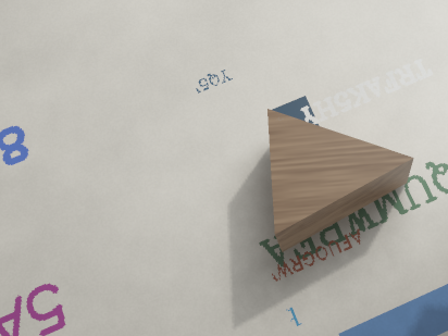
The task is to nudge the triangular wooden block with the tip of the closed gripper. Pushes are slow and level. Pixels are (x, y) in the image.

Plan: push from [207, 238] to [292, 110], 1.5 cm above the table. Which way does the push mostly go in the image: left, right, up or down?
up

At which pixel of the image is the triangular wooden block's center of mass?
[320, 178]

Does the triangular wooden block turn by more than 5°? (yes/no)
yes
